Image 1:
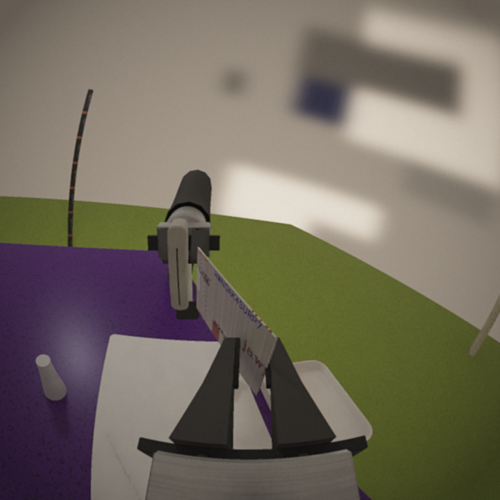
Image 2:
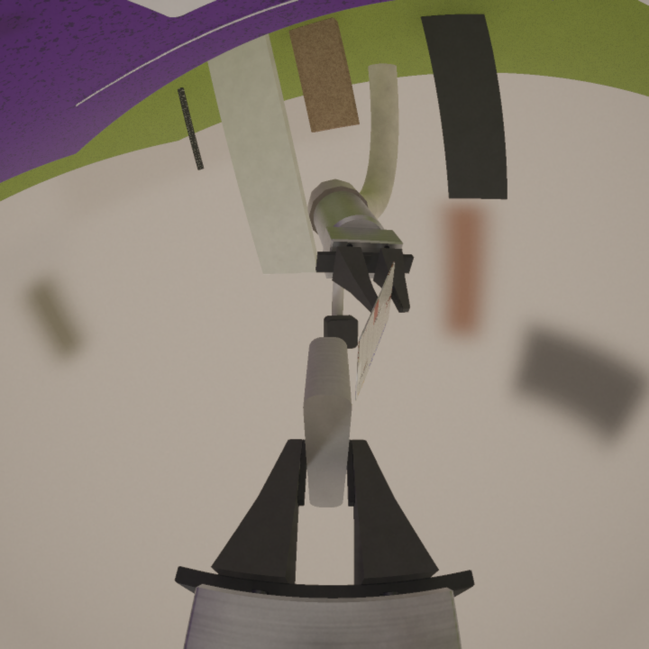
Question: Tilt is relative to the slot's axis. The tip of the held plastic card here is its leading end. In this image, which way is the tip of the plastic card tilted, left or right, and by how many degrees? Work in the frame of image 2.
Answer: Left, 23 degrees
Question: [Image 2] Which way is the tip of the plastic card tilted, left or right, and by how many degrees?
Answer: Left, 23 degrees
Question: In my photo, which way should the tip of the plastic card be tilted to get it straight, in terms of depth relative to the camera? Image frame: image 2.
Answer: Toward the camera
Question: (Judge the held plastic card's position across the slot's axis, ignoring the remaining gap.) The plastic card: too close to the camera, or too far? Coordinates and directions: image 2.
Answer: Too far
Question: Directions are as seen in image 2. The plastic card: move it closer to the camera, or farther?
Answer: Closer
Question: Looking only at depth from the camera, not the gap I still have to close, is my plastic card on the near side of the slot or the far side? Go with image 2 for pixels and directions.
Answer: It's on the far side.
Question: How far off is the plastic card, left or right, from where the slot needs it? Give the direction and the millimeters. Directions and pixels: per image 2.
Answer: 16 mm right
